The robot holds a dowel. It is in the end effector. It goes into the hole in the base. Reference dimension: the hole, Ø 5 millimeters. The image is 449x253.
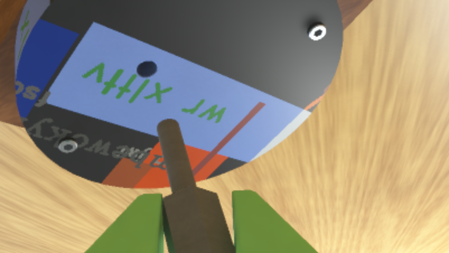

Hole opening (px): (146, 69)
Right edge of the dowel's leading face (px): (178, 124)
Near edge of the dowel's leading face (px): (165, 119)
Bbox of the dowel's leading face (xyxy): [156, 118, 179, 135]
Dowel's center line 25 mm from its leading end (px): (194, 228)
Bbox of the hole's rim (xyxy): [136, 61, 157, 77]
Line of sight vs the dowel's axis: 44°
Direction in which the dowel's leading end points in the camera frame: [-0.23, -0.65, 0.73]
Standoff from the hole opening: 24 mm
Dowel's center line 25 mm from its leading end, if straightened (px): (201, 234)
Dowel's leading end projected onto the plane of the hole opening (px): (145, 52)
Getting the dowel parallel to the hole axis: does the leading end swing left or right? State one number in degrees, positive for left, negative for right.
2
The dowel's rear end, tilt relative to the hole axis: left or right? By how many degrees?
Left, 2°
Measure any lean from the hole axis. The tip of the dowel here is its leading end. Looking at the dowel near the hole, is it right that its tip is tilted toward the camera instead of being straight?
No
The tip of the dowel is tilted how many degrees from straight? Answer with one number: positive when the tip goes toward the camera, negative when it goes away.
-6°
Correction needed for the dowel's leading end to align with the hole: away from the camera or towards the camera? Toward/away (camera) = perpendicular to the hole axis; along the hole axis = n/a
Away
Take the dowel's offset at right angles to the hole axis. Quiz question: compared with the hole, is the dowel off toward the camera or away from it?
Toward it
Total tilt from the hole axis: 6°
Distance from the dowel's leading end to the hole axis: 5 mm
